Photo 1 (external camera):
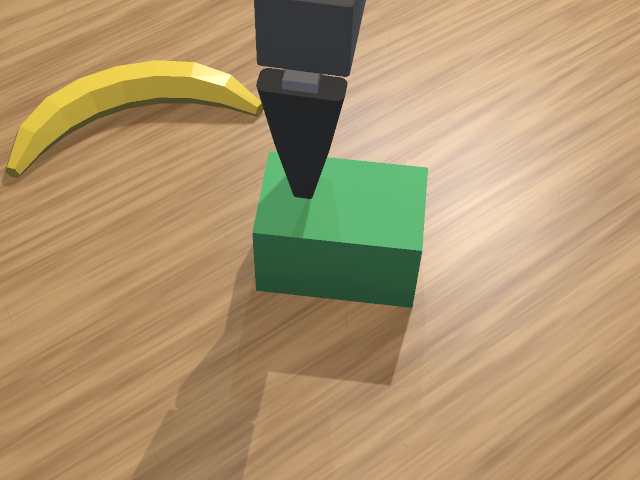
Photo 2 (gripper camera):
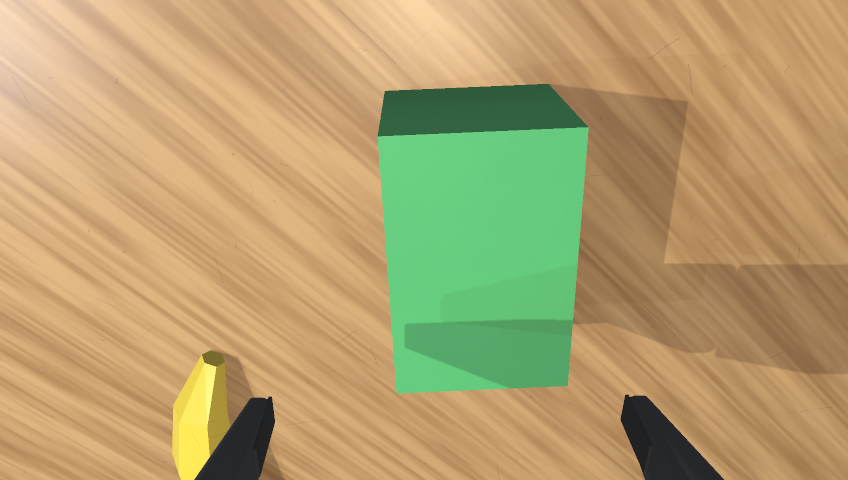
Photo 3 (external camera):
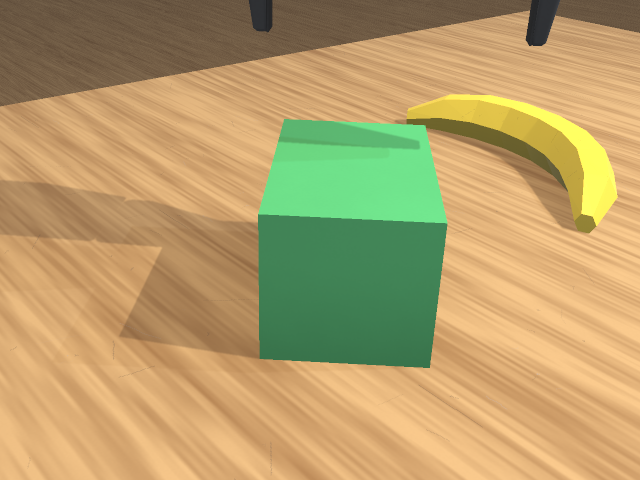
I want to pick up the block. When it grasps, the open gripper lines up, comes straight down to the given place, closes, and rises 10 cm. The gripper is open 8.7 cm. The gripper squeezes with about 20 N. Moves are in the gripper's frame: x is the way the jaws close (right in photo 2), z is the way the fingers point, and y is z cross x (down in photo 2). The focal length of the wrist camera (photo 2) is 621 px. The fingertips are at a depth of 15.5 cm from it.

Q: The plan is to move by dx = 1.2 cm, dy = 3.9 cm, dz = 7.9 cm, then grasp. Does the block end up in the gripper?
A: No

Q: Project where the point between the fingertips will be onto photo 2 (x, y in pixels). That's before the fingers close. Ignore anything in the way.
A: (465, 346)

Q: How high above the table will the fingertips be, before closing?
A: 1.5 cm

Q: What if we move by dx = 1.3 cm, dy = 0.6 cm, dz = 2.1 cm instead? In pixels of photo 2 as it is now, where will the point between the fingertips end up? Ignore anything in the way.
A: (491, 373)

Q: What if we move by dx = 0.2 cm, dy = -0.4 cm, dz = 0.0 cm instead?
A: (458, 396)

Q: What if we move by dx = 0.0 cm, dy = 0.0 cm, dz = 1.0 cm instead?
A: (447, 382)

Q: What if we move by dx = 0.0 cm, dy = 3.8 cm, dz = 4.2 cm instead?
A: (438, 409)

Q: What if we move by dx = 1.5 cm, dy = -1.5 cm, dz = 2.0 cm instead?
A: (502, 315)

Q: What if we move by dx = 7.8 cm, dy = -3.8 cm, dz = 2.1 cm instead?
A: (753, 235)
